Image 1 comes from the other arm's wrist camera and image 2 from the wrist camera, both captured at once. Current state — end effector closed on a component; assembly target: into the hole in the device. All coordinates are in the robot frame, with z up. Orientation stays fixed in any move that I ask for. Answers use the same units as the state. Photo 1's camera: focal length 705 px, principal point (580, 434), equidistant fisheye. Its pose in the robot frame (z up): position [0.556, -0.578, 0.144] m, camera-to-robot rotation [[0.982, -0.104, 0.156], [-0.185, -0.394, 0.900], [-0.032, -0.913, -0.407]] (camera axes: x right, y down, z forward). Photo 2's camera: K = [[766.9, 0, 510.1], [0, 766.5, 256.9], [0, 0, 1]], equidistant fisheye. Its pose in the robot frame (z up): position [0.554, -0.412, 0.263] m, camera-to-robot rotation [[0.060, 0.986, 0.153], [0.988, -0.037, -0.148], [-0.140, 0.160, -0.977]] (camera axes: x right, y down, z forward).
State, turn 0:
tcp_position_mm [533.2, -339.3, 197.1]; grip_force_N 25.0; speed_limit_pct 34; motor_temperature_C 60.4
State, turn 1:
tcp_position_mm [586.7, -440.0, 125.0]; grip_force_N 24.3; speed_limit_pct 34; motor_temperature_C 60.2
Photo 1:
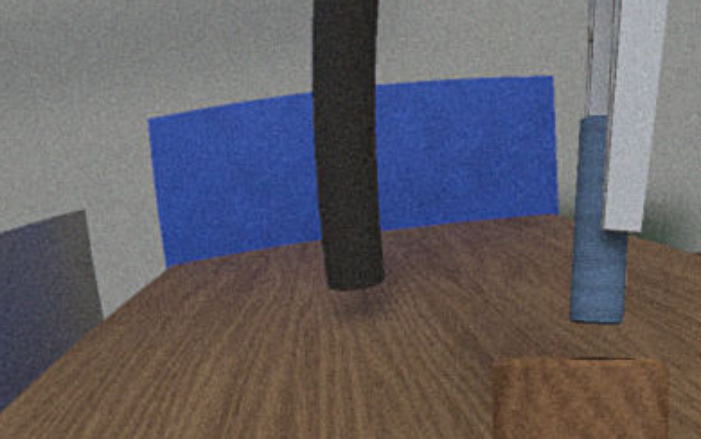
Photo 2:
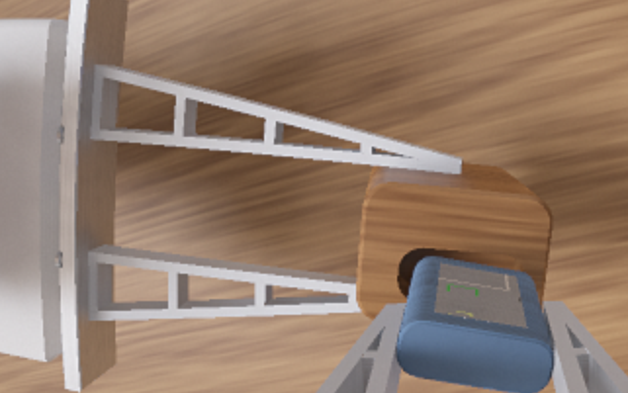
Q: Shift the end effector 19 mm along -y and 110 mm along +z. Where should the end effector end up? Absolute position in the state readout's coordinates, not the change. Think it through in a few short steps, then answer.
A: Now at [586.7, -440.0, 125.0]
Move by [0.0, -19.0, 110.0]
x: 586.7 + 0.0 = 586.7
y: -440.0 - 19.0 = -459.0
z: 125.0 + 110.0 = 235.0
Answer: [586.7, -459.0, 235.0]
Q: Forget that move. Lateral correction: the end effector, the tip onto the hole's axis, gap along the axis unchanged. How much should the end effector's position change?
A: [0.3, -1.9, 0.5]
